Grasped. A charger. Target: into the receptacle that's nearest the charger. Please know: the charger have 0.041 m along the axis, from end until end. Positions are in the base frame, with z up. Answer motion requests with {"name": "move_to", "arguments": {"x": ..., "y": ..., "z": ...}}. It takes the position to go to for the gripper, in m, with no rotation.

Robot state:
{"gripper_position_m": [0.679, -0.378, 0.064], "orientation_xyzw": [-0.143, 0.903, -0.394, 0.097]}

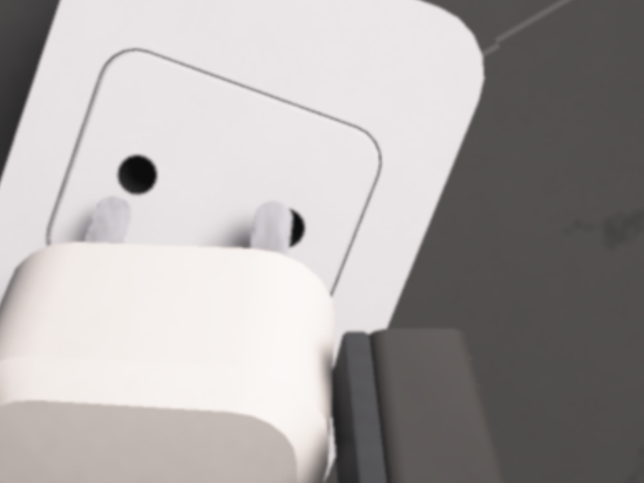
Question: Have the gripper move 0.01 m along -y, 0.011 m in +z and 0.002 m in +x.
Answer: {"name": "move_to", "arguments": {"x": 0.681, "y": -0.388, "z": 0.075}}
